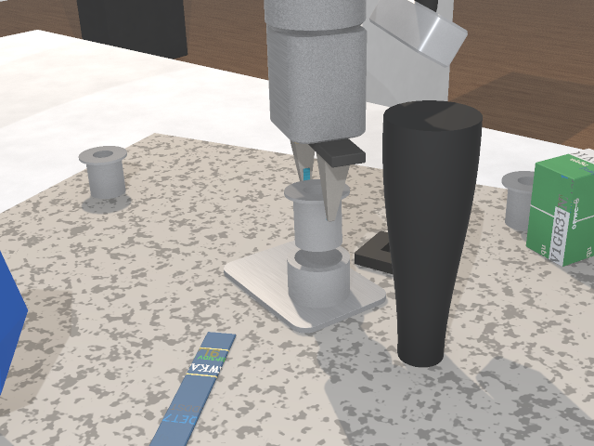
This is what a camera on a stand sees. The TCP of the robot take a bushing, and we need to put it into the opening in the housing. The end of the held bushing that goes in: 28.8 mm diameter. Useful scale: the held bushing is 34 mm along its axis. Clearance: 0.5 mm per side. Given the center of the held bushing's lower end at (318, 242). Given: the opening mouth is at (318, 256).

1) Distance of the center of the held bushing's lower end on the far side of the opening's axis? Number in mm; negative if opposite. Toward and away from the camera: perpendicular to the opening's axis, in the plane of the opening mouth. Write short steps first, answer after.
Lower end at (318, 242), opening at (318, 256)
Gap along the axis ≈ 12.8 mm
Pushed straight in, it lands at (319, 260)
Its miss has a component of 4.2 px toward the camera
Scale that way ≈ 0.78 px/mm
Offset = 4.2 / 0.78 = 5.4 mm
=> -5.4
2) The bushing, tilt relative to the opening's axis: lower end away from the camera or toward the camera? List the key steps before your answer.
If it were straight, the bushing would be seen about 63° from end-on
It's seen about 67° from end-on
Its tail end leans 67 - 63 = 4° away from the camera, so its lower end points toward the camera
=> toward
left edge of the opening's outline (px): (294, 256)
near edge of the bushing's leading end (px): (318, 251)
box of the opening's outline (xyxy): [294, 245, 342, 268]
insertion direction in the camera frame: [0.03, 0.90, 0.44]
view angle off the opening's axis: 62°
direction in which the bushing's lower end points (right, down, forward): [0.04, 0.93, 0.37]
